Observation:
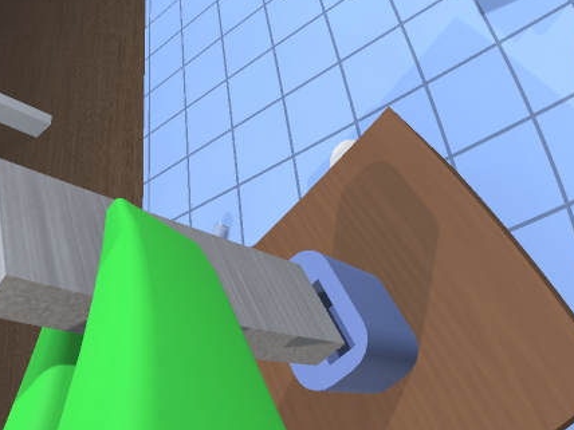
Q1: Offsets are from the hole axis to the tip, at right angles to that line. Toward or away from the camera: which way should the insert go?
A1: Away from the camera
